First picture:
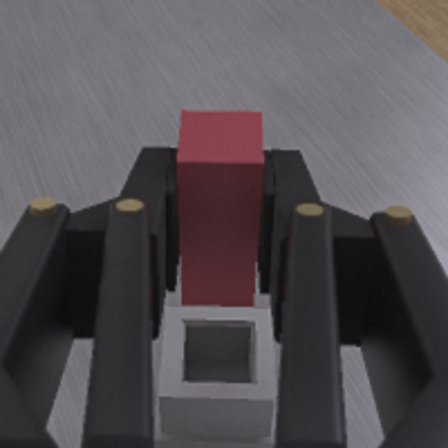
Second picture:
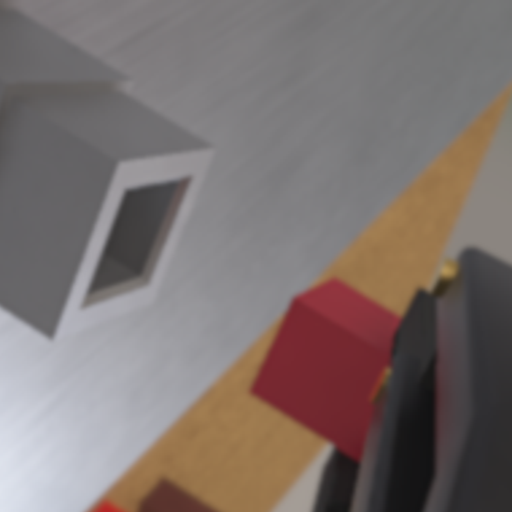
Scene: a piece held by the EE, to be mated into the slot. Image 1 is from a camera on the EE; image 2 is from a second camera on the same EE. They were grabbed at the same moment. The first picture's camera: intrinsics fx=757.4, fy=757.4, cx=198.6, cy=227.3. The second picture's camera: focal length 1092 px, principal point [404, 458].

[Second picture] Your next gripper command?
It's lined up and straight, so push it straight in.
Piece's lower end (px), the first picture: [218, 279]
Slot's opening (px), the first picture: [217, 350]
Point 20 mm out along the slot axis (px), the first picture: [218, 303]
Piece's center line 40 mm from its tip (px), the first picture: [220, 150]
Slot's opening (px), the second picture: [138, 240]
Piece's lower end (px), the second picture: [292, 332]
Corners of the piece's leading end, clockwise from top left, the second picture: [292, 296], [334, 276], [291, 364], [247, 392]
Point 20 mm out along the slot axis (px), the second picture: [244, 306]
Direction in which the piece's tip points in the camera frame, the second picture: [-0.85, -0.52, 0.09]
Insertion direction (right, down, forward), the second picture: [-0.84, -0.53, 0.09]
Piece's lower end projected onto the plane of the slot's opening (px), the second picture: [139, 238]
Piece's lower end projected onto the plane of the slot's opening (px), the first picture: [216, 349]
